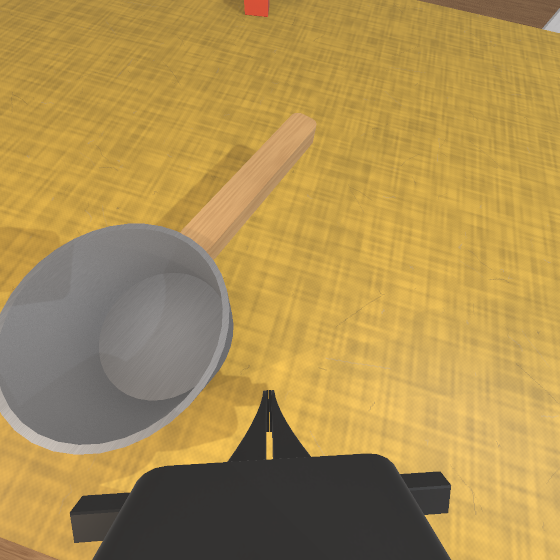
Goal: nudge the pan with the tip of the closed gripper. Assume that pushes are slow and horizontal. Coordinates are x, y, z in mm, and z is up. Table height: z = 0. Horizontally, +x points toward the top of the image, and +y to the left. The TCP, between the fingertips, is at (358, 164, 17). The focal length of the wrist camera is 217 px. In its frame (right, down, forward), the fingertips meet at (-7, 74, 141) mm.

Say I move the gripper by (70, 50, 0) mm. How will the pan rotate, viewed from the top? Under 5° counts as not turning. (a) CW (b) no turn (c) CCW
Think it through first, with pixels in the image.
The push goes from (268, 393) to (203, 289).
In the image, it goes mostly up.
The center of mass is at (163, 313). Projected to the push's height, it's at (168, 315).
The push's line passes right of the center of mass.
Pushing up, right of the center of mass, turns it counterclockwise.
Answer: c
